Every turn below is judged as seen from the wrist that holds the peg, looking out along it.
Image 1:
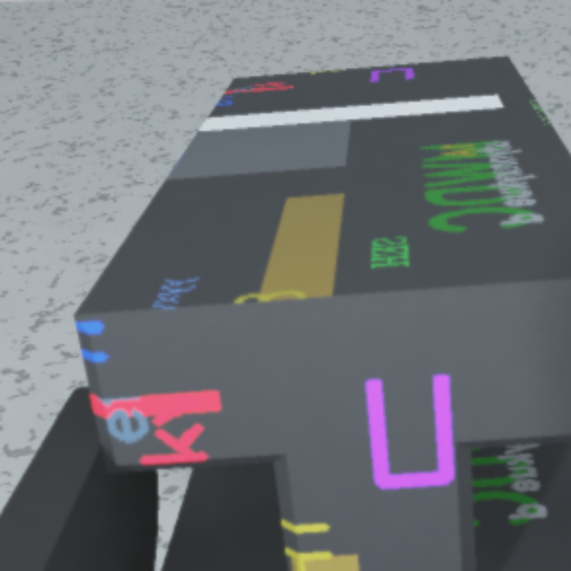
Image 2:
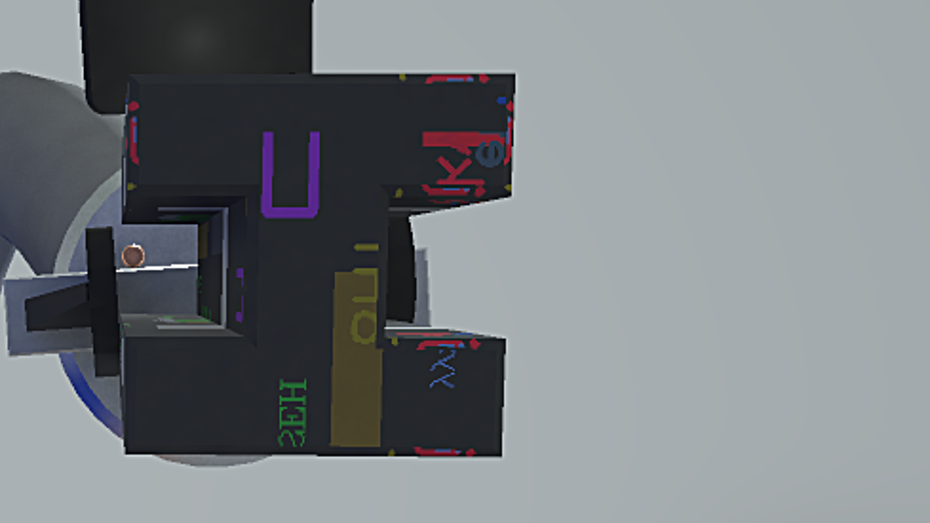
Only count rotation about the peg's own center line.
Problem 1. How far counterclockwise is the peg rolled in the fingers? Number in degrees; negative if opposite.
4

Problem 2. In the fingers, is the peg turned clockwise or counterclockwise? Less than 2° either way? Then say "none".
counterclockwise
